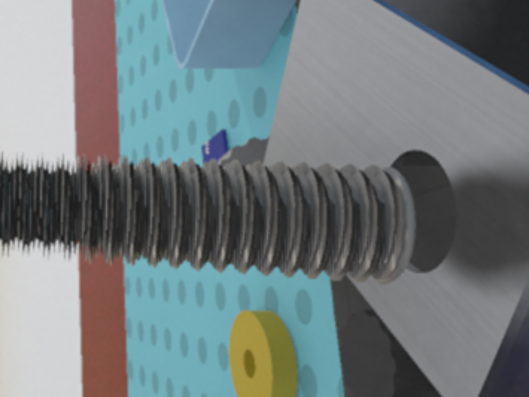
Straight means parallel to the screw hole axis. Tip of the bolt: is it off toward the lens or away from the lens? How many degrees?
Toward the lens, 9°
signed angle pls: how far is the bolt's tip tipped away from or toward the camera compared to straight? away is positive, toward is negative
-9°
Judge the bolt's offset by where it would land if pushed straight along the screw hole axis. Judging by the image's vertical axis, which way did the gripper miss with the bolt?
Down
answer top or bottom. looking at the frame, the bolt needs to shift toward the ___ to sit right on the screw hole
top
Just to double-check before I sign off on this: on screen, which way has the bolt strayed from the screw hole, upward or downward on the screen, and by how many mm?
Downward, 2.4 mm
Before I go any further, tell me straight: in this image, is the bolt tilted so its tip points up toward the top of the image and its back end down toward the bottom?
No
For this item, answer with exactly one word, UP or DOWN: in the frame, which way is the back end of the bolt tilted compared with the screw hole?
UP
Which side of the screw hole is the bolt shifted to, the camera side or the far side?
The camera side, 4.4 mm.
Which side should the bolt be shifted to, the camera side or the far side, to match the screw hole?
The far side, 4.4 mm.
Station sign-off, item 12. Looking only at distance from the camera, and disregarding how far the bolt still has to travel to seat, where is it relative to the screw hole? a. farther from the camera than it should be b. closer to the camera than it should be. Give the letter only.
b
